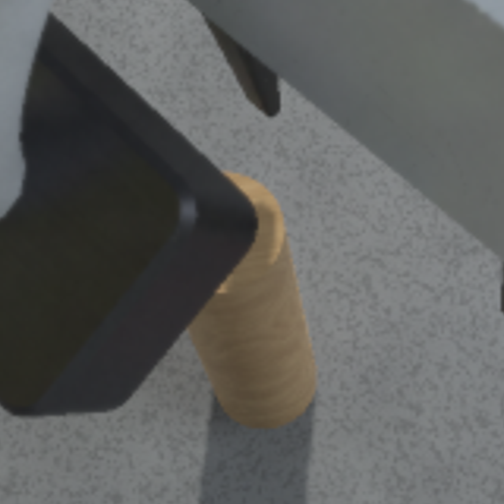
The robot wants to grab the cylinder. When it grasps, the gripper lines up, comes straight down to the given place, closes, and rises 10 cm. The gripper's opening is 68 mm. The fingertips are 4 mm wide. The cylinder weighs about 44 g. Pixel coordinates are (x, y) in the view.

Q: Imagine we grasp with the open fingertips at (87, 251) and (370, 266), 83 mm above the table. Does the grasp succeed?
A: Yes.
